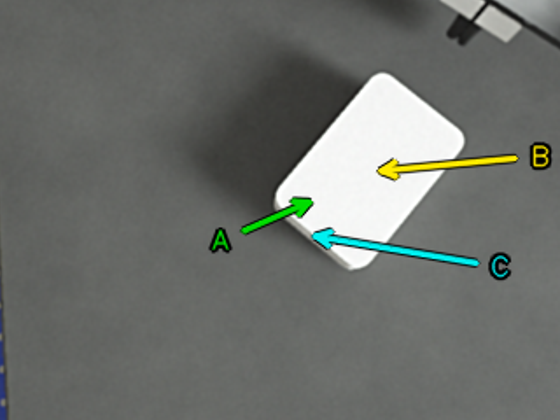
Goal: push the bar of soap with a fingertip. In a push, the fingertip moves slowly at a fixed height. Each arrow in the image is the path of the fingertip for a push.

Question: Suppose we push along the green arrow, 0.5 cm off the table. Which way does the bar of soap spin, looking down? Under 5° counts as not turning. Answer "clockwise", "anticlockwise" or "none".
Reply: none

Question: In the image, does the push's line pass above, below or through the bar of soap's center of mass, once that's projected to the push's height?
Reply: Through it

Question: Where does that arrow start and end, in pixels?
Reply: From (244, 230) to (309, 202)
